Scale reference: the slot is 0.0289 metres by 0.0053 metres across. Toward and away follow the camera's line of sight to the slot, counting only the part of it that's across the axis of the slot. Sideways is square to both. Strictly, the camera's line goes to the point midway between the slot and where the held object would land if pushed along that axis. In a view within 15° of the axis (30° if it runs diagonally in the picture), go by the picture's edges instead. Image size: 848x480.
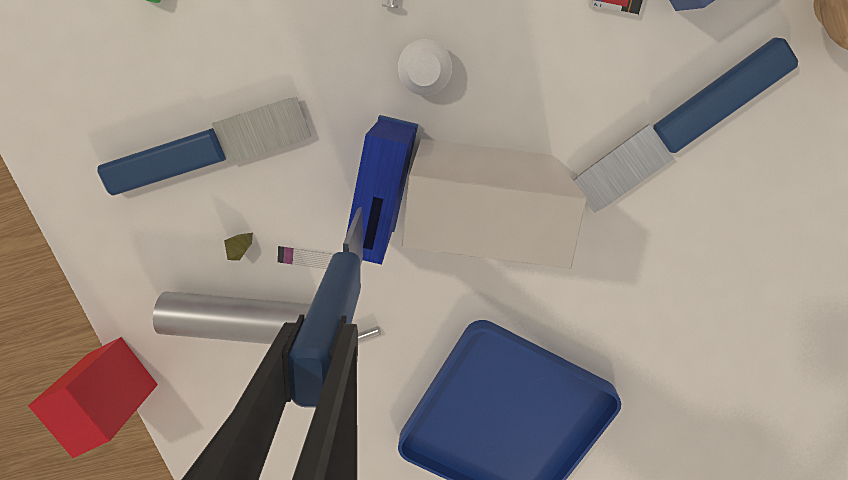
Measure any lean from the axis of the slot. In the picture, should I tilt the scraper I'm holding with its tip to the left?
No
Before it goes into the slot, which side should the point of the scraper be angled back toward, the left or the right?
It should be angled back toward the right.
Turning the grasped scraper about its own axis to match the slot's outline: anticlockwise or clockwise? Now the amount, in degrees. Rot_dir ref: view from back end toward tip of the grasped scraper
12° clockwise
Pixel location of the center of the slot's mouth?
(372,223)
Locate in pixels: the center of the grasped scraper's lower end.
(361,229)
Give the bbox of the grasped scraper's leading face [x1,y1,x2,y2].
[360, 206, 363, 252]
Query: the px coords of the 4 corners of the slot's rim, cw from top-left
(373,196), (383,198), (372,250), (362,247)
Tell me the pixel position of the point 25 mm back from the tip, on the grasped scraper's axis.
(355,247)
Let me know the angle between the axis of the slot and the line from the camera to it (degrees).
19
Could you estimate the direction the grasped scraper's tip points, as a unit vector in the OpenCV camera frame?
[0.01, -0.34, 0.94]
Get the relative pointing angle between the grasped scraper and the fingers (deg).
0
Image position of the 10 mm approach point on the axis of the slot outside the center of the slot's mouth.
(370,229)
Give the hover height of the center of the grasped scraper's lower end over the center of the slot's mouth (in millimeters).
10.5
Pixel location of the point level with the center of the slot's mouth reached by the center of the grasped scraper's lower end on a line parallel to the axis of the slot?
(364,223)
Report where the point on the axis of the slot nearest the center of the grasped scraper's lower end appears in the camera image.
(370,230)
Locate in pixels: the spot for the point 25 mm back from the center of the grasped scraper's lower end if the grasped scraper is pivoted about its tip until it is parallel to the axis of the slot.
(353,246)
